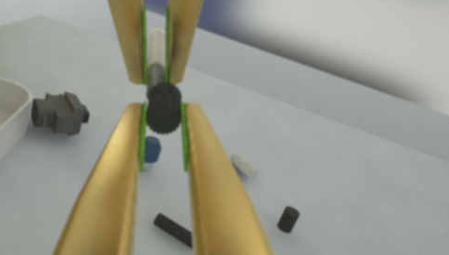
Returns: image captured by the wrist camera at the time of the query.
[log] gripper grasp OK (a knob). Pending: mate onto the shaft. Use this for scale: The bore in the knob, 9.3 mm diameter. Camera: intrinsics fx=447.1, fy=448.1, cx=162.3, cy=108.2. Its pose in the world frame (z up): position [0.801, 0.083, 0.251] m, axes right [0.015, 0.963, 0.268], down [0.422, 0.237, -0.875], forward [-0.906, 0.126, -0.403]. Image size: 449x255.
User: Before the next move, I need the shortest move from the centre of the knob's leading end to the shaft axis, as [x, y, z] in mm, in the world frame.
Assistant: [-0.1, -4.4, -1.1]
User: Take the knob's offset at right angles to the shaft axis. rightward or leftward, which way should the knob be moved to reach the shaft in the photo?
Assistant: leftward
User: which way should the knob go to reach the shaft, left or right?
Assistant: left
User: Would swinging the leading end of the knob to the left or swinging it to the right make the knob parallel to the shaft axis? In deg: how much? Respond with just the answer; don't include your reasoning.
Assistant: Left, 2.8 degrees
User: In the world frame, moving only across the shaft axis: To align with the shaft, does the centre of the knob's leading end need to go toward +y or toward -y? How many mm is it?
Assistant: -y, 4.4 mm
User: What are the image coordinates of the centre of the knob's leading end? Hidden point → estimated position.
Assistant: [165, 96]
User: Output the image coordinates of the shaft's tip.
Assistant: [155, 95]
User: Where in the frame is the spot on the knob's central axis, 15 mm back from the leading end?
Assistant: [163, 112]
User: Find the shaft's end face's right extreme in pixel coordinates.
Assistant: [165, 95]
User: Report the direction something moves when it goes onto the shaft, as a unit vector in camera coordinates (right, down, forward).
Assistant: [0.00, -0.48, 0.88]
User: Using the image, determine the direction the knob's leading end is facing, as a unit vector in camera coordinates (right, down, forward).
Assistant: [0.05, -0.49, 0.87]
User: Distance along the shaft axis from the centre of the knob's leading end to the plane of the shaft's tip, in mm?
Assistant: 0.8 mm
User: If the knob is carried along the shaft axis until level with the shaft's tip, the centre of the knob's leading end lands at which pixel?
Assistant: [165, 95]
